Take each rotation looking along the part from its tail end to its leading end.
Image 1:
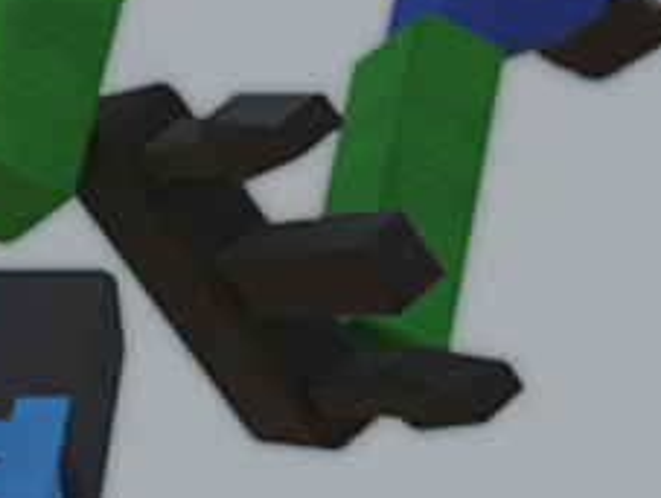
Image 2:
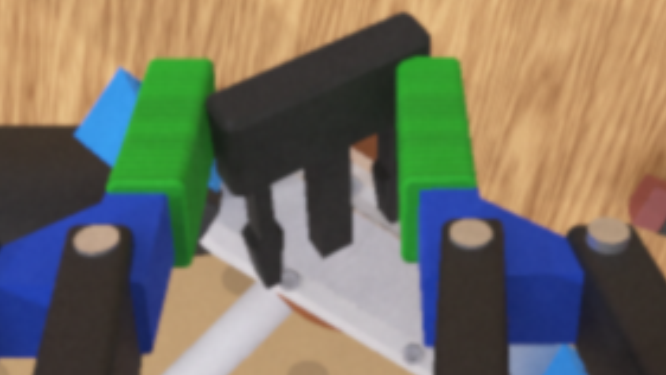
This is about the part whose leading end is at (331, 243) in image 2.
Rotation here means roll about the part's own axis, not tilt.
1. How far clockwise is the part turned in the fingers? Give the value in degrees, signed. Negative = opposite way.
-32

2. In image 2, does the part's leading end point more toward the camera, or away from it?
away
